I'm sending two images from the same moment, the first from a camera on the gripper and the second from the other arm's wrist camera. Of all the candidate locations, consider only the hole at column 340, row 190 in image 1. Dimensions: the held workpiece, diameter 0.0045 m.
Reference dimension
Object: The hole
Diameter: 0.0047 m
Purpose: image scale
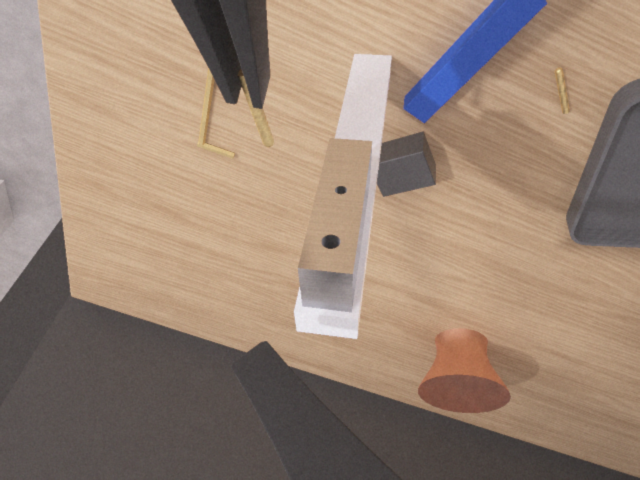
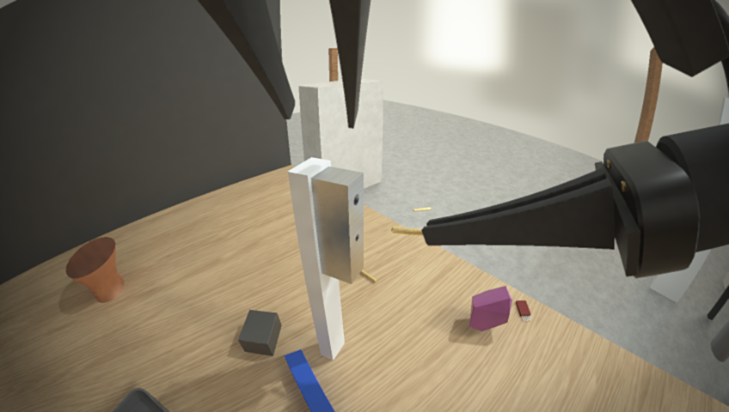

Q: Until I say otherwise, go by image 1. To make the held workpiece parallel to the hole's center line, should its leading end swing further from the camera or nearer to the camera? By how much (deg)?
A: 4° nearer

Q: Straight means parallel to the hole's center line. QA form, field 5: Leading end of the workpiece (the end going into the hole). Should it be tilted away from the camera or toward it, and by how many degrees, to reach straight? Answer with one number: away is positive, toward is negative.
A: -4°

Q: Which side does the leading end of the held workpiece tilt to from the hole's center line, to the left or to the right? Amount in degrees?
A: 9° right

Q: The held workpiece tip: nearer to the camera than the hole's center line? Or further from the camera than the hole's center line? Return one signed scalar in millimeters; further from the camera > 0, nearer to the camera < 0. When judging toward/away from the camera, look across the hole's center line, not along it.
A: 15.3

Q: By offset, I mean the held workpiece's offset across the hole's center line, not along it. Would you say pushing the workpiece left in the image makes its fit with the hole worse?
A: Yes
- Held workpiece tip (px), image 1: (269, 145)
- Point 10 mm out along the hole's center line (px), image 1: (340, 169)
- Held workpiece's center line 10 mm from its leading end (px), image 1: (262, 125)
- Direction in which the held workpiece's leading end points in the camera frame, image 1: [0.19, 0.59, 0.79]
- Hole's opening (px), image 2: (357, 237)
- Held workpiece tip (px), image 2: (391, 229)
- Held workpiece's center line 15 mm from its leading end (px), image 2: (413, 231)
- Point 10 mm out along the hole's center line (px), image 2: (372, 242)
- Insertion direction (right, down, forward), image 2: [-0.90, -0.21, 0.38]
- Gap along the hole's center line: 11.6 mm
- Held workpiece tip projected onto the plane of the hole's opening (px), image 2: (375, 225)
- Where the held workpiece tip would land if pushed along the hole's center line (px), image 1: (273, 169)

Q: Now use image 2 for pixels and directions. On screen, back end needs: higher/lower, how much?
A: Lower, 9°

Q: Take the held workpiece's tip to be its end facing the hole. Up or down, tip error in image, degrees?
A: Down 9°
